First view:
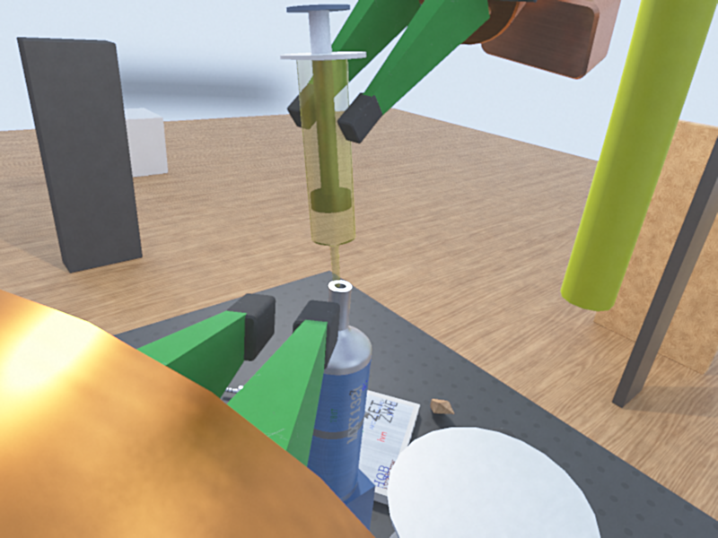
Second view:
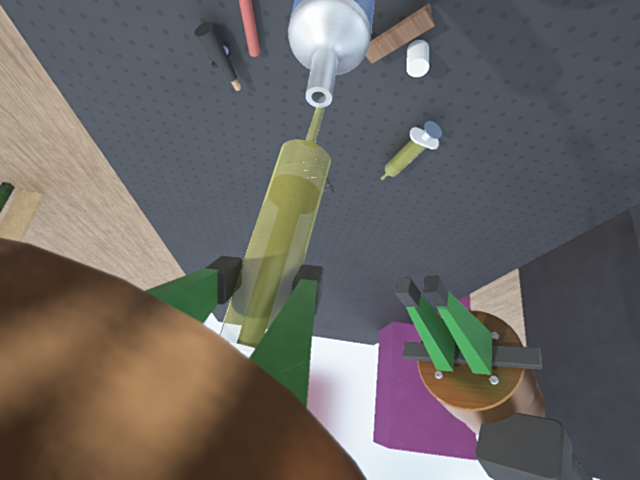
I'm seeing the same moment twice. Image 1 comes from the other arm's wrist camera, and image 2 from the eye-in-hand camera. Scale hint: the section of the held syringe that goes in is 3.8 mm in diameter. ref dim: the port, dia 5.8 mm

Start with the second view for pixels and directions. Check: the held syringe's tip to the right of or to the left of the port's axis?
Right

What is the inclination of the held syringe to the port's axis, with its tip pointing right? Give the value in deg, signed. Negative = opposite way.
+5.9

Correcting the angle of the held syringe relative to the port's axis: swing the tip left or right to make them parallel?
Left

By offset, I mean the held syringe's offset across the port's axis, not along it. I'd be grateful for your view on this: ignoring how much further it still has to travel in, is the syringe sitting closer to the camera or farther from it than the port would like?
farther

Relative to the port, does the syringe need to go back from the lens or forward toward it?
Forward toward the lens, 3 mm.

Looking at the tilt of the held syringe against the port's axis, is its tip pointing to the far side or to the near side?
Near side

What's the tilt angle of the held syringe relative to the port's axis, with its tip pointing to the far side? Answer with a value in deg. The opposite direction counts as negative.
-4.1
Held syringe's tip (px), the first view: [336, 285]
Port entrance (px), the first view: [340, 286]
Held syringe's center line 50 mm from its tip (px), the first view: [329, 172]
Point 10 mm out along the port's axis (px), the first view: [341, 265]
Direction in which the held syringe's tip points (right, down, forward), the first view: [0.04, 0.91, 0.42]
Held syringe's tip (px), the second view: [320, 107]
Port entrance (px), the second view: [318, 97]
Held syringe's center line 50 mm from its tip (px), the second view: [285, 223]
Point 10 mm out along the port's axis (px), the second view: [315, 117]
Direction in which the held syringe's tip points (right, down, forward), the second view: [0.24, -0.91, 0.35]
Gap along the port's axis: 2 mm
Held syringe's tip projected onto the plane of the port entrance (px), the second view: [321, 104]
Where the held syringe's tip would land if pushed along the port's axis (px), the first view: [336, 289]

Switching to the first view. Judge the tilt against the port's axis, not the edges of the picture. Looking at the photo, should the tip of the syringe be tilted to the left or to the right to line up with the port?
To the left.

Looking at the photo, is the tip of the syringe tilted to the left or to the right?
To the right.

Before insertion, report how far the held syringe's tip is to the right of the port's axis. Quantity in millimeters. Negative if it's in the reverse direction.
-2
